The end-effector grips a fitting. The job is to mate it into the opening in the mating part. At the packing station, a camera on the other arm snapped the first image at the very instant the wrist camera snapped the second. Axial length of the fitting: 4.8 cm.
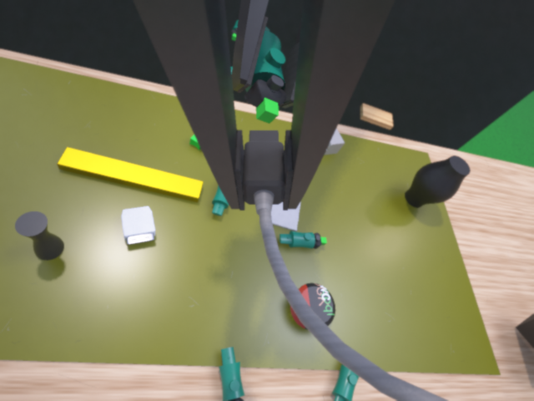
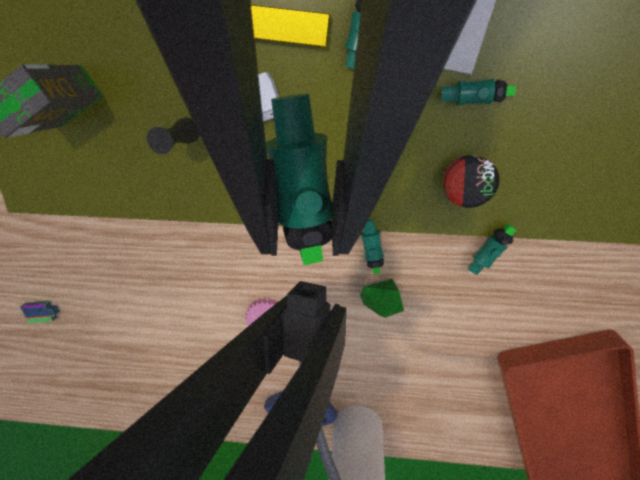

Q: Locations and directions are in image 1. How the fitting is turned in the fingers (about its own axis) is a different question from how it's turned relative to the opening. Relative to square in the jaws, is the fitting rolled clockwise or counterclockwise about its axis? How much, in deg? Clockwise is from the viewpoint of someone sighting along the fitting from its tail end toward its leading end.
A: 10° counterclockwise
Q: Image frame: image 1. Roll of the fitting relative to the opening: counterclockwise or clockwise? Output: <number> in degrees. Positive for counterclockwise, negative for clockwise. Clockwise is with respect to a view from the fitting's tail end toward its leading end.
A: 34
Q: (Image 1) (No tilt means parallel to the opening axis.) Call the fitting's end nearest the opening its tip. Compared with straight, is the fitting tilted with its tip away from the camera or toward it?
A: It's tilted with its tip away from the camera.
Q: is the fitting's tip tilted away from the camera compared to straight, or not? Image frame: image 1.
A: yes
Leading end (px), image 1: (267, 117)
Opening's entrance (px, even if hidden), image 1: (263, 139)
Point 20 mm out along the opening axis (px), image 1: (263, 102)
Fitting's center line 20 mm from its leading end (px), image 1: (264, 76)
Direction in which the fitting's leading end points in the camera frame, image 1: [0.06, 0.91, -0.41]
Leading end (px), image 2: (311, 258)
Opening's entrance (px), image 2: (307, 289)
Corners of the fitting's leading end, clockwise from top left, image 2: (300, 255), (319, 251), (323, 261), (303, 265)
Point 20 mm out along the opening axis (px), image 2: (307, 231)
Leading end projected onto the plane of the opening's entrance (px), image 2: (311, 290)
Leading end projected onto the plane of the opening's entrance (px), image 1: (267, 139)
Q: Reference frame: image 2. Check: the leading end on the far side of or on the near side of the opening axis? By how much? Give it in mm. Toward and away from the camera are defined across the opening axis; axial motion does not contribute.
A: 0.6 mm to the near side
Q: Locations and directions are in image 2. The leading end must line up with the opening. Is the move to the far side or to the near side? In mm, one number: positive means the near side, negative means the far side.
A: -0.6
